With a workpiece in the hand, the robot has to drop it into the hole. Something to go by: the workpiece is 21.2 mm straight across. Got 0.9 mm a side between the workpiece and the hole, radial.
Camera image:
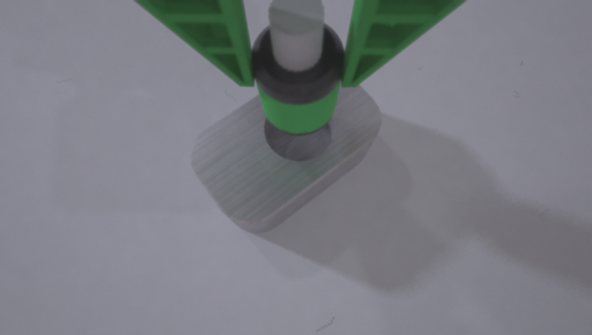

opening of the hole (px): [299, 127]
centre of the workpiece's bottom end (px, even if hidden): [299, 104]
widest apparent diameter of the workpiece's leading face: 58 px
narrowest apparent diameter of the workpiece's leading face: 52 px
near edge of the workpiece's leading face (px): [298, 132]
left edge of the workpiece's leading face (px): [270, 104]
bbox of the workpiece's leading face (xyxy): [270, 79, 328, 132]
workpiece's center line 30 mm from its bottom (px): [297, 42]
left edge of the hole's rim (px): [264, 127]
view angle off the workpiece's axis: 26.0 degrees
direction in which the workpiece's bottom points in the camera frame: [0.03, 0.27, 0.96]

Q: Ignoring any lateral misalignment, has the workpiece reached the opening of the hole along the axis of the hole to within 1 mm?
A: no
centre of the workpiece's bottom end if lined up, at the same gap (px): [299, 112]
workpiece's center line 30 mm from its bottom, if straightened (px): [300, 38]

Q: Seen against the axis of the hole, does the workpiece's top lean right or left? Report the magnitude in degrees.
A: left, 1.3 degrees

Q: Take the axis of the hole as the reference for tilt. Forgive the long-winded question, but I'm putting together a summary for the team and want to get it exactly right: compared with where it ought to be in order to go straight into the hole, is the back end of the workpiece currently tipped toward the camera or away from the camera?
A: Toward

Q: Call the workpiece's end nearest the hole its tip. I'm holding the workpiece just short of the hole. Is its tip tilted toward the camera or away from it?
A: Away from the camera.

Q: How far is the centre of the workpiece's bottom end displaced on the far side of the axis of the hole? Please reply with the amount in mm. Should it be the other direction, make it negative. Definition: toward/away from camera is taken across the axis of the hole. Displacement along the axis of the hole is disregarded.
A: 2.3
